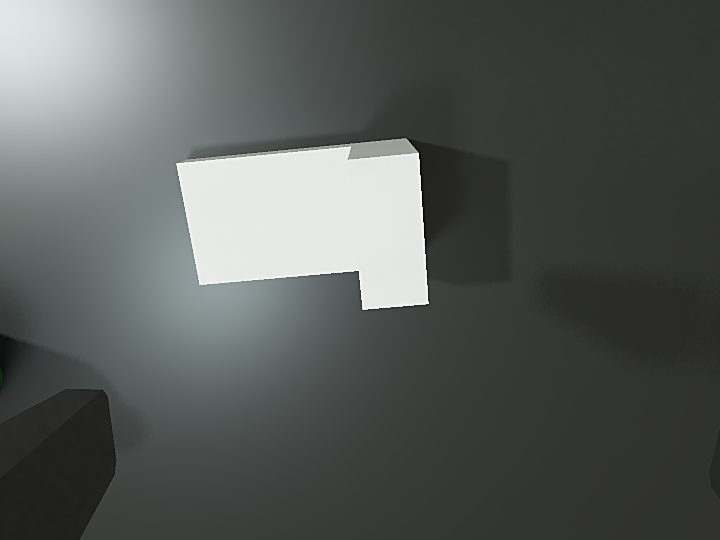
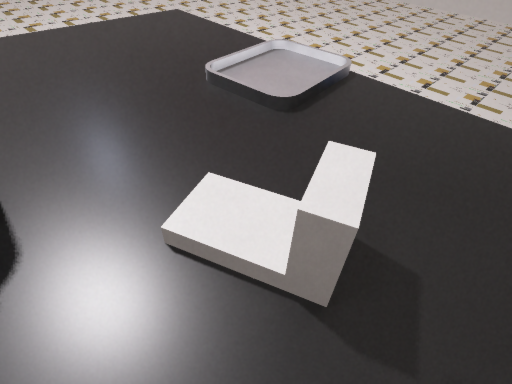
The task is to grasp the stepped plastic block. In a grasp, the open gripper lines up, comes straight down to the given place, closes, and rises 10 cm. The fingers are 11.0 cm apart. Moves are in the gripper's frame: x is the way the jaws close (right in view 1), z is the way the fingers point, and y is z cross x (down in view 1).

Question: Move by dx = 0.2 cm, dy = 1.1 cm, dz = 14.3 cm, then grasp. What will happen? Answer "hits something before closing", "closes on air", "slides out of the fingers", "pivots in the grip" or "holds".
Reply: holds
